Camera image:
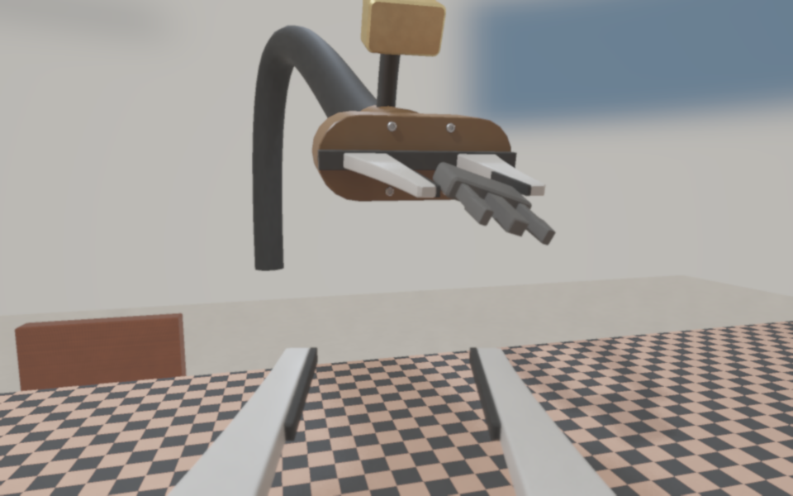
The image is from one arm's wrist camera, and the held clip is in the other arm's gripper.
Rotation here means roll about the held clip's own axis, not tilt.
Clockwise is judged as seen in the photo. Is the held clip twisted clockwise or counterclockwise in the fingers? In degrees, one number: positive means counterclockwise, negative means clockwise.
-18

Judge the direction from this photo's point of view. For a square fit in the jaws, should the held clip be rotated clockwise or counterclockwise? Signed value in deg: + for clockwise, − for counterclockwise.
-18

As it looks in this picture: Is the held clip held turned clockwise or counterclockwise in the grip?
Clockwise
